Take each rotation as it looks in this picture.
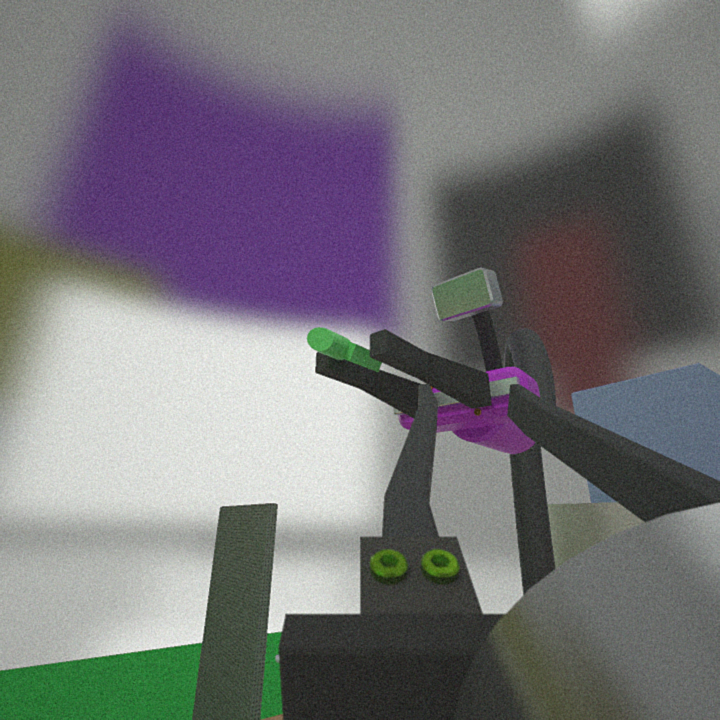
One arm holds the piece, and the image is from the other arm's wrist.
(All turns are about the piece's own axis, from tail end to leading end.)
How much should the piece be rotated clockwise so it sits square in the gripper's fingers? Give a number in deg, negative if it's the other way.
-29
